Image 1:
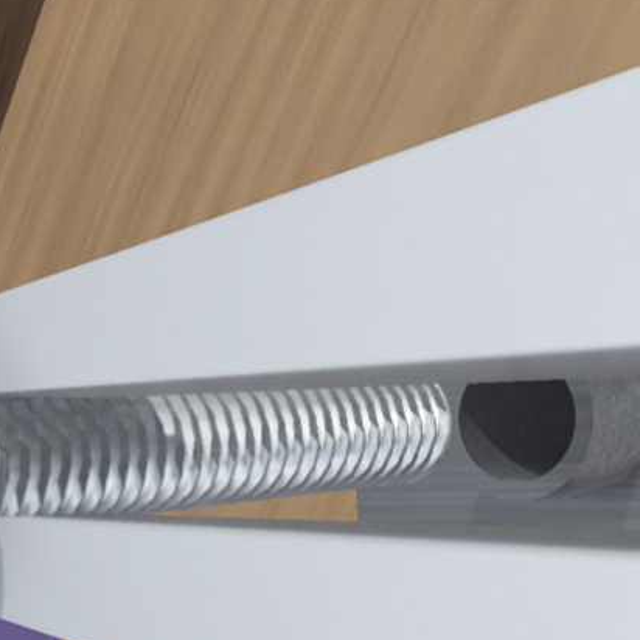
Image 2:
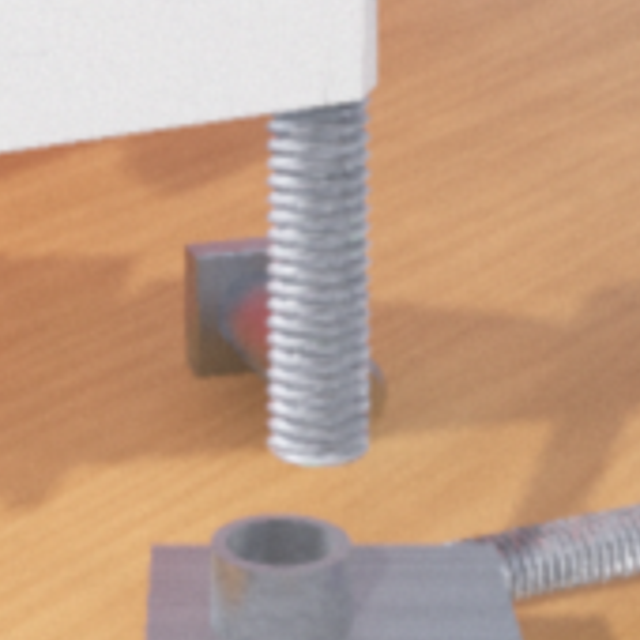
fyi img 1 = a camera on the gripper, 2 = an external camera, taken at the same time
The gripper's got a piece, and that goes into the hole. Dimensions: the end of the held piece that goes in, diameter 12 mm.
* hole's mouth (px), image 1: (515, 418)
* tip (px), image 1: (404, 423)
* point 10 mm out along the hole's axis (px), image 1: (454, 419)
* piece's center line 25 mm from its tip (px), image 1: (230, 438)
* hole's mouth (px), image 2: (280, 542)
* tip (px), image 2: (319, 450)
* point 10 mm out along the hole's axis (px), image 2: (280, 464)
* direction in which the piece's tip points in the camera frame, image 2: [0.03, 0.97, 0.24]
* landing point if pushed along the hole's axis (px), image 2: (319, 542)
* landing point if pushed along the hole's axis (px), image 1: (475, 422)

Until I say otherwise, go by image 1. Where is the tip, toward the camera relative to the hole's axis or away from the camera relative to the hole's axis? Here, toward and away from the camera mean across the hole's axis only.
away

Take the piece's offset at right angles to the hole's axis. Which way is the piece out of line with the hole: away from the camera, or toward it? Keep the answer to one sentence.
It is out of line away from the camera.

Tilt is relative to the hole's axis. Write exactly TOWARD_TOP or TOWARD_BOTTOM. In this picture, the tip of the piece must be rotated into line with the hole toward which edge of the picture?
TOWARD_BOTTOM

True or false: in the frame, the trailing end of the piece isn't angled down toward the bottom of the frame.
False

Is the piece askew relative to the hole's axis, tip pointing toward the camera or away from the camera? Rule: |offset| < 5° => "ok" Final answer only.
ok

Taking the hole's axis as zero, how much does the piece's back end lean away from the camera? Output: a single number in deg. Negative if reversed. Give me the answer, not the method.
-0.1
